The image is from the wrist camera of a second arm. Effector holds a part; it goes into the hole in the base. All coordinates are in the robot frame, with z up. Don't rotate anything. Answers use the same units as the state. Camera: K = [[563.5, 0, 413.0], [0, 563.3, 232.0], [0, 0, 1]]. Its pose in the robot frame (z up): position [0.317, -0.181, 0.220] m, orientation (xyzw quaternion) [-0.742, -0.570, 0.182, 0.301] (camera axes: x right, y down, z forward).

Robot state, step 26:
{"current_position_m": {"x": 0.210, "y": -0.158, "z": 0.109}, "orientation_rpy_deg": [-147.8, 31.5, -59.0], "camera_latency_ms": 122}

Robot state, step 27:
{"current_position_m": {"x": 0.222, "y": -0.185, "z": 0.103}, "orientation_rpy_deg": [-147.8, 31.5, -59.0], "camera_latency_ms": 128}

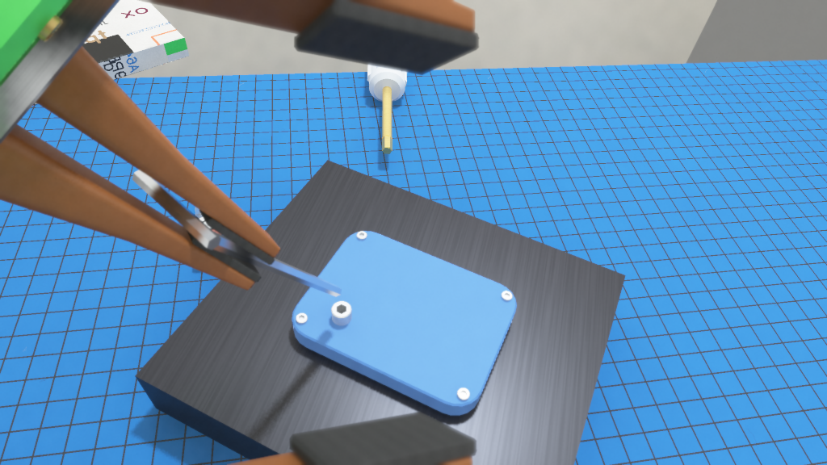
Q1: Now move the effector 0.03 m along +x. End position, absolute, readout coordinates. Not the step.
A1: {"x": 0.252, "y": -0.185, "z": 0.103}

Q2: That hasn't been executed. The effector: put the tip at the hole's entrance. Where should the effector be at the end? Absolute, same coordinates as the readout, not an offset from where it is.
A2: {"x": 0.222, "y": -0.184, "z": 0.091}

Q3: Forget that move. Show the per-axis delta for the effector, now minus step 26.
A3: {"x": 0.012, "y": -0.027, "z": -0.006}
